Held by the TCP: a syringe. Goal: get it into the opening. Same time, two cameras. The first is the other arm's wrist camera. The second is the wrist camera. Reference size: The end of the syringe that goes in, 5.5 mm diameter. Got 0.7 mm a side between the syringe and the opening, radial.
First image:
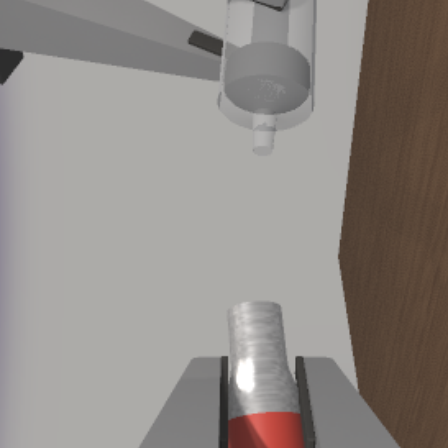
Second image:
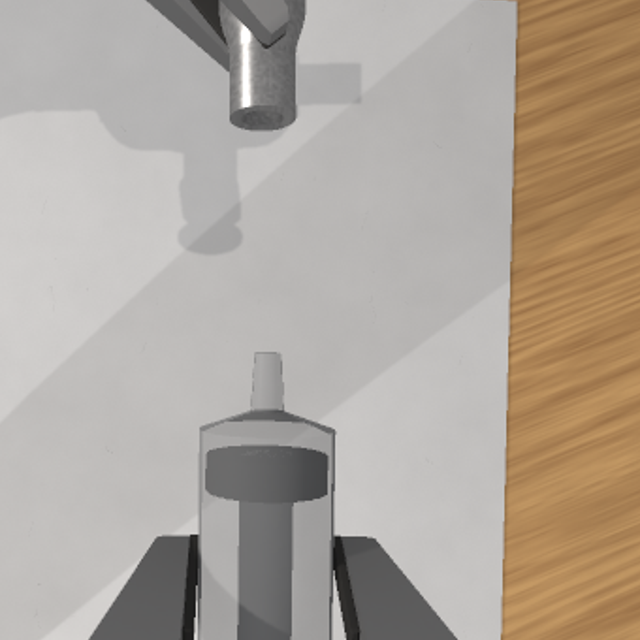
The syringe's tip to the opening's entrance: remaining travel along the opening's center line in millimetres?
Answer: 37.9 mm

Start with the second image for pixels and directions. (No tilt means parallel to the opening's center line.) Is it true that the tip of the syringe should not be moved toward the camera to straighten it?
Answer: Yes

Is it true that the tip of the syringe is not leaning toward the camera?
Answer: No

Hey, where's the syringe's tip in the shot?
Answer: (268, 352)

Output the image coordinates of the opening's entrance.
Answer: (262, 118)

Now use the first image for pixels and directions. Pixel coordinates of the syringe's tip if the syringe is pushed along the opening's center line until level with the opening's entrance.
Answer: (280, 310)

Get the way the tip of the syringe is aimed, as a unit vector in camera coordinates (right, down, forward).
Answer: [-0.07, 0.89, -0.46]

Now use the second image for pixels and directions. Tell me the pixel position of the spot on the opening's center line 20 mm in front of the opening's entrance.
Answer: (262, 238)

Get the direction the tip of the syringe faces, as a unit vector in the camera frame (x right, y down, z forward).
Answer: [0.01, -1.00, -0.04]

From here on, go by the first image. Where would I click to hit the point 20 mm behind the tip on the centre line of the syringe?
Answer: (267, 79)

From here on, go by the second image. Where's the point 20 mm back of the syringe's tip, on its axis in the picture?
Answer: (266, 472)

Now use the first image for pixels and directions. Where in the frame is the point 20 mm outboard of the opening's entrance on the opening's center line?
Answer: (245, 220)

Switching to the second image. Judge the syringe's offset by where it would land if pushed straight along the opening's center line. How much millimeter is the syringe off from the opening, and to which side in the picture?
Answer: 0.9 mm to the right

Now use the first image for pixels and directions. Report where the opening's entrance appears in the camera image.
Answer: (254, 310)

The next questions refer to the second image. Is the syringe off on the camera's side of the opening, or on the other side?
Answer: the other side

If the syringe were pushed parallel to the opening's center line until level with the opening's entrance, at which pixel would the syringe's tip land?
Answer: (267, 131)

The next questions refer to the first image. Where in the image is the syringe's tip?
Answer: (262, 150)
